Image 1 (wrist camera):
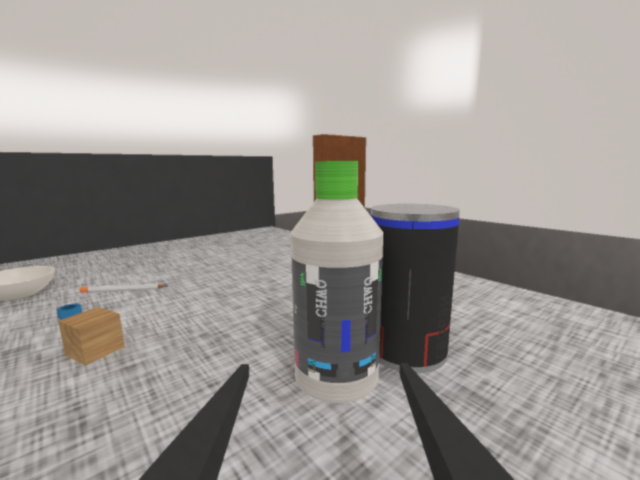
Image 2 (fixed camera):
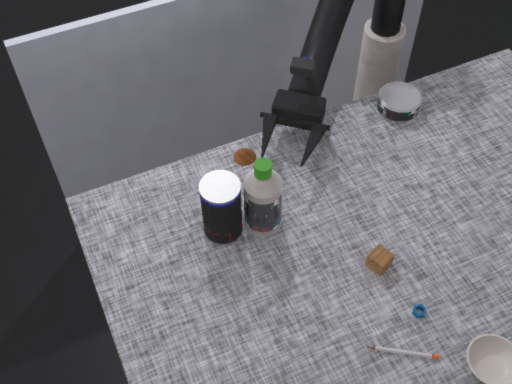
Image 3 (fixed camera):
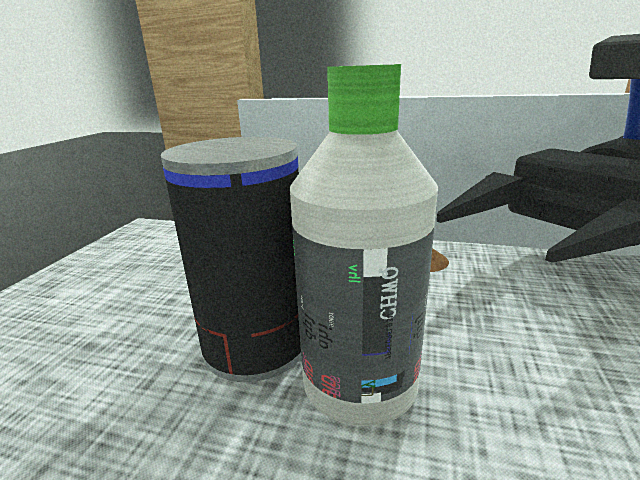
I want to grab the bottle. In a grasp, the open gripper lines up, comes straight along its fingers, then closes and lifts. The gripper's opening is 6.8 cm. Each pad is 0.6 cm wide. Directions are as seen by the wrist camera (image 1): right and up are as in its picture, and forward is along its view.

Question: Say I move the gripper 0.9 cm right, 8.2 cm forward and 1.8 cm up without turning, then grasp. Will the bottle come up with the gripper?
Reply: Yes.
